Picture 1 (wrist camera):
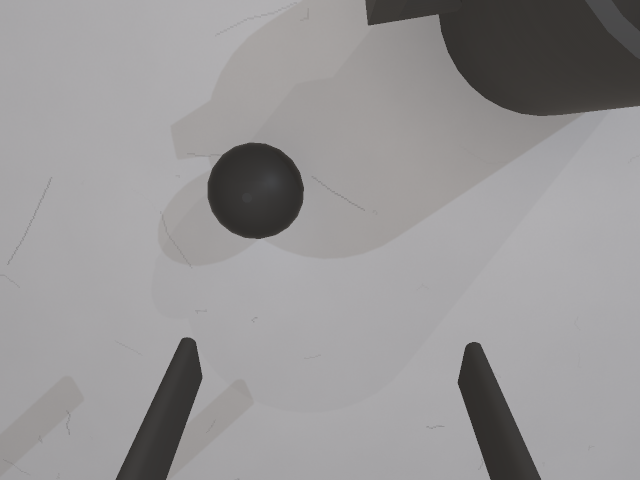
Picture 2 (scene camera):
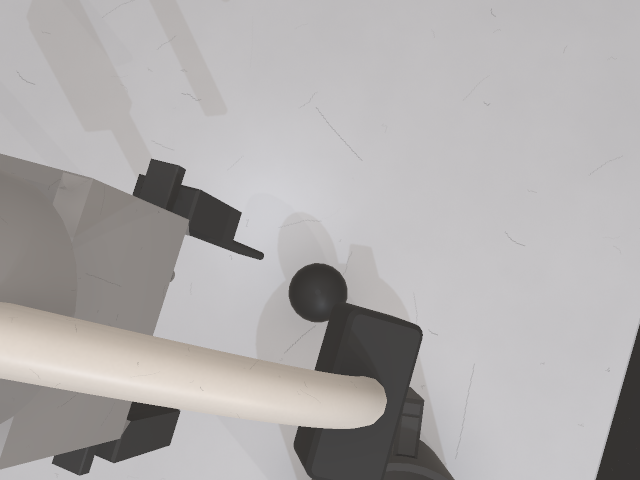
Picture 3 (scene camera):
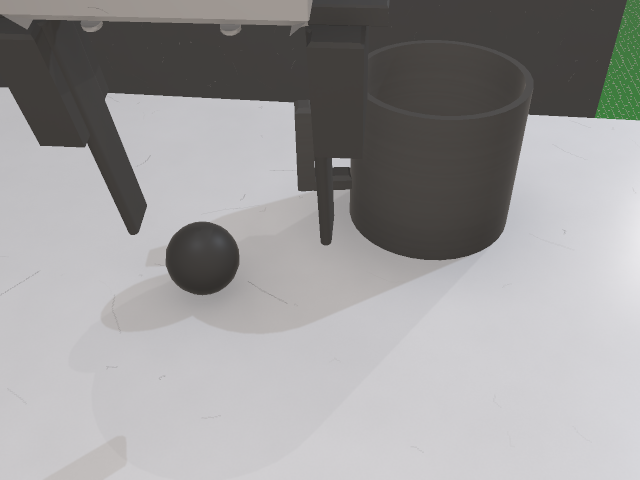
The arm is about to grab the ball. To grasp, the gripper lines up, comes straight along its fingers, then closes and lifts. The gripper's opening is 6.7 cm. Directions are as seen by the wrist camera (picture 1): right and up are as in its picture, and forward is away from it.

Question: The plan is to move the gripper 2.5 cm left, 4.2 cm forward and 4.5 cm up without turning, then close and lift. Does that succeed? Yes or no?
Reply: Yes

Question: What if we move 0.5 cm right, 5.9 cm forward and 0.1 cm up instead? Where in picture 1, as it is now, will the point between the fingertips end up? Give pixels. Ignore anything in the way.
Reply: (338, 315)

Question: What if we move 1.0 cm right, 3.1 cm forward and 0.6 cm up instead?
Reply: (357, 315)
